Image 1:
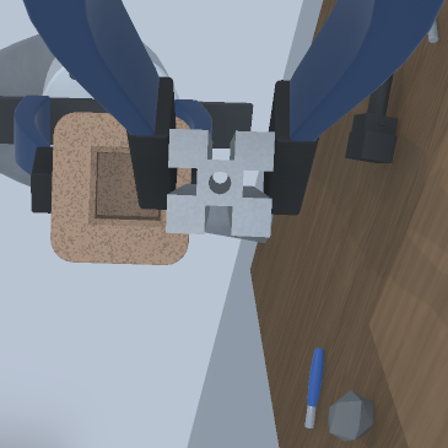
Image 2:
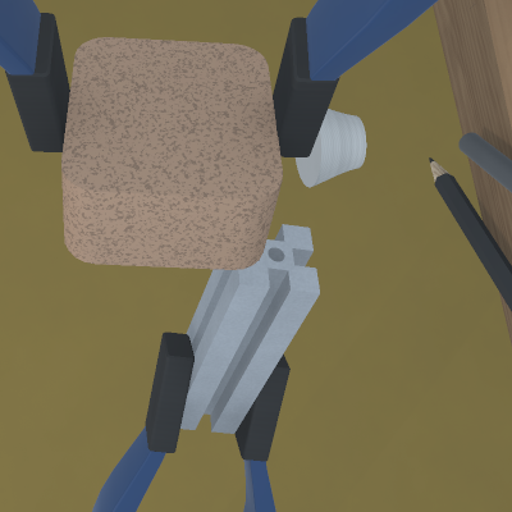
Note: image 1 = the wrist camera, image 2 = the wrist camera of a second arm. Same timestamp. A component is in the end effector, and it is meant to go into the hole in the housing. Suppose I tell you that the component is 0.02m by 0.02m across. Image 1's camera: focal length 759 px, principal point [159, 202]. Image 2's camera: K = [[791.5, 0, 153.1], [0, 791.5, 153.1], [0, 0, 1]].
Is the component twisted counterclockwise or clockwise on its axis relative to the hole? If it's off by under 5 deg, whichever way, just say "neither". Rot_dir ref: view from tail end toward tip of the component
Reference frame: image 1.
neither
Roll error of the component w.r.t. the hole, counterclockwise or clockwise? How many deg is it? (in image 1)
0 deg
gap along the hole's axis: 18 mm
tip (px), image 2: [276, 254]
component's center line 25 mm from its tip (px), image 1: [220, 177]
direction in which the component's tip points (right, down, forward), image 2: [0.19, -0.68, -0.71]
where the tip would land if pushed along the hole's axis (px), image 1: [212, 175]
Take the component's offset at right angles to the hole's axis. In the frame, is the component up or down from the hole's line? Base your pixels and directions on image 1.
It's up from the line in the frame.
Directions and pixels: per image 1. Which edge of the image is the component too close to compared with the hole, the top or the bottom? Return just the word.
top
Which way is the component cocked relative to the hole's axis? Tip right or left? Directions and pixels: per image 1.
right
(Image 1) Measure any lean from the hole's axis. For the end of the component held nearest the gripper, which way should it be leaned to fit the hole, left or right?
right
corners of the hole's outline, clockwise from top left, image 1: [96, 151], [163, 154], [161, 221], [94, 219]
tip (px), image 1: [220, 176]
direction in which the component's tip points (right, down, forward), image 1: [0.08, -0.05, 1.00]
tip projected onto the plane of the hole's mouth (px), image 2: [289, 208]
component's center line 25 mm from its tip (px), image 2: [248, 308]
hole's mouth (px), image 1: [129, 186]
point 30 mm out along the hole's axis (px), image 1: [130, 190]
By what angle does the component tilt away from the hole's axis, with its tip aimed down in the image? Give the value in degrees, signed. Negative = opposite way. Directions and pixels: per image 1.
0
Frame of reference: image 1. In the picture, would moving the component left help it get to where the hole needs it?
Yes
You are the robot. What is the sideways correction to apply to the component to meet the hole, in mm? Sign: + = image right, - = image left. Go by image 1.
-27 mm
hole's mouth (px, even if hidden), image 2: [174, 187]
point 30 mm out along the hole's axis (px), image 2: [165, 263]
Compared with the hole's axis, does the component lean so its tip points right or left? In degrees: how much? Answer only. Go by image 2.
7 deg right
